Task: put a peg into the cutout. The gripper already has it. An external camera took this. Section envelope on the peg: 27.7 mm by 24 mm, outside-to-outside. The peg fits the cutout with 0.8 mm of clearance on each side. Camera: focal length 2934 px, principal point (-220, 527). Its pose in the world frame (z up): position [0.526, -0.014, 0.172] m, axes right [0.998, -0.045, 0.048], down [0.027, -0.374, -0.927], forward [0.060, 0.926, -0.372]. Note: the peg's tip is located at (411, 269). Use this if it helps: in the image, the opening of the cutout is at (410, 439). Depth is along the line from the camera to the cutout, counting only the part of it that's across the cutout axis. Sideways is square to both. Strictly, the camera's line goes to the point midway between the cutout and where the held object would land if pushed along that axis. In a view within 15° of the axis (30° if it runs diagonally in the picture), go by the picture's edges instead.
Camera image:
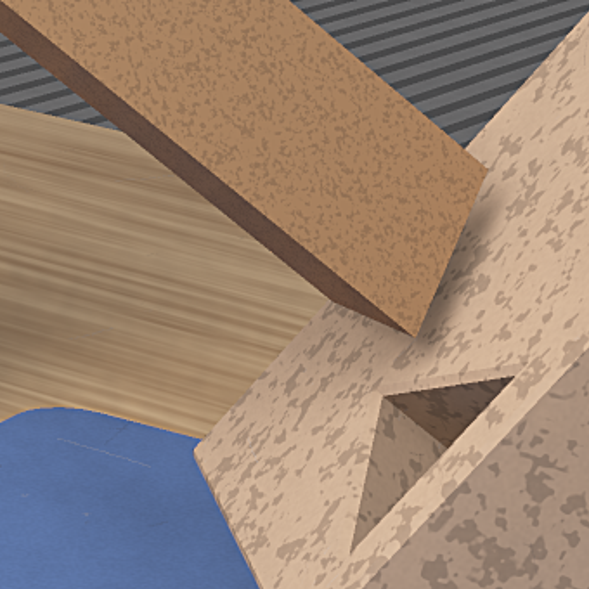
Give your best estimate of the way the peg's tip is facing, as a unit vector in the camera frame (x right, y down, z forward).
[0.77, 0.56, 0.30]

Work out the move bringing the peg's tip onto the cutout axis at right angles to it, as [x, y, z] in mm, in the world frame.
[-8.4, -22.9, -11.5]

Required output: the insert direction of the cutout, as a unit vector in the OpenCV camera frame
[0.78, 0.57, 0.27]

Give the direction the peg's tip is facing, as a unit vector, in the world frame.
[0.81, 0.03, -0.59]

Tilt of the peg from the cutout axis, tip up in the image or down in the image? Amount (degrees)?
Up, 0.1 degrees

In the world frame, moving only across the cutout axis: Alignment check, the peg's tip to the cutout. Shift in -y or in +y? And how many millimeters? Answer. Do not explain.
-y, 22.9 mm

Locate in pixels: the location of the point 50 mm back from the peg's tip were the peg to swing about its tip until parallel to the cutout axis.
(120, 29)

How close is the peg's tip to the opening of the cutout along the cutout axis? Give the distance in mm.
5.7 mm

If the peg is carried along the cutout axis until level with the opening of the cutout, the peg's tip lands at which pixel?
(442, 295)

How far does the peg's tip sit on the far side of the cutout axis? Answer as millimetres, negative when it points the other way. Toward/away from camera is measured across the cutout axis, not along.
+21.5

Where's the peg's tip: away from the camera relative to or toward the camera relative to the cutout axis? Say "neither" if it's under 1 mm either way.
Away

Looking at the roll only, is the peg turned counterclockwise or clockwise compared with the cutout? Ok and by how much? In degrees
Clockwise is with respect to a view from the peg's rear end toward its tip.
Counterclockwise, 41.5 degrees

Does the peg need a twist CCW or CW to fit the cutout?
It needs a 41.5° twist CW.

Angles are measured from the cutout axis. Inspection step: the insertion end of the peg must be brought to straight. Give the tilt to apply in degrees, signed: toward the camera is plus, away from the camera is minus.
1.6°

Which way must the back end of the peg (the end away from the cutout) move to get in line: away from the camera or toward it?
Away from the camera
